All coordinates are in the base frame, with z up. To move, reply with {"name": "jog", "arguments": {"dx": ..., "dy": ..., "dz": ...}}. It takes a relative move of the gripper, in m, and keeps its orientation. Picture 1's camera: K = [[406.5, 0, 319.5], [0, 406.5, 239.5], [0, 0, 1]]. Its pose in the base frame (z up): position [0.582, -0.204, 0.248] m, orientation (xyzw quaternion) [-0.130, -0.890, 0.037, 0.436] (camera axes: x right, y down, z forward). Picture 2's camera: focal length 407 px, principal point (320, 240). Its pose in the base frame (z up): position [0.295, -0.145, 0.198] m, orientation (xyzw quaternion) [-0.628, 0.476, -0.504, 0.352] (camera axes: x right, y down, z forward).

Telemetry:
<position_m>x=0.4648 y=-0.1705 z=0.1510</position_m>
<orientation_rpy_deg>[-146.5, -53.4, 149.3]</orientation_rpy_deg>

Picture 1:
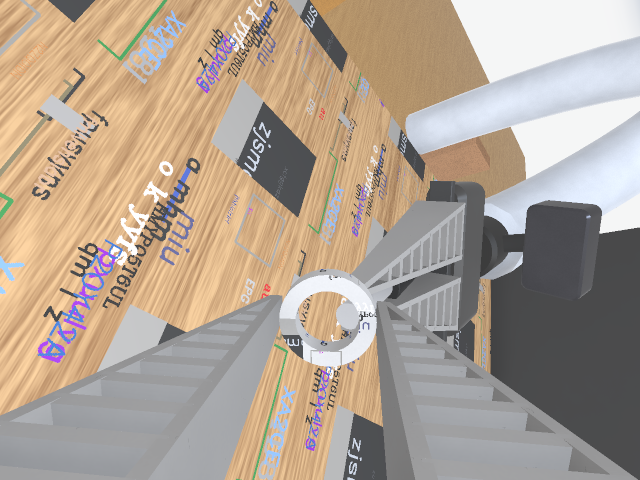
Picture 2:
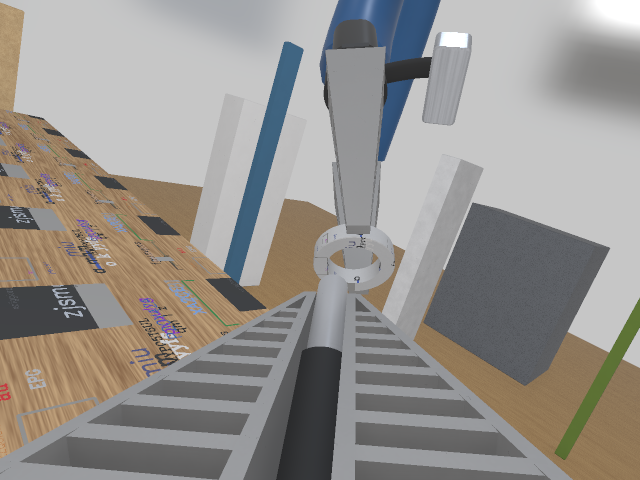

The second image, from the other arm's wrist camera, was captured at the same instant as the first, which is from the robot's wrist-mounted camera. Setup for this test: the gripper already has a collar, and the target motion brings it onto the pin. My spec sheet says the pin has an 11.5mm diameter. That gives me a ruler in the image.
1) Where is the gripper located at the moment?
x=0.4648 y=-0.1705 z=0.1510

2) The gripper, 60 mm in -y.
{"name": "jog", "arguments": {"dx": 0.0000, "dy": -0.0600, "dz": 0.0000}}

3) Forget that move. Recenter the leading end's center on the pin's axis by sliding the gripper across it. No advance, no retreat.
{"name": "jog", "arguments": {"dx": 0.0003, "dy": 0.0076, "dz": -0.0019}}
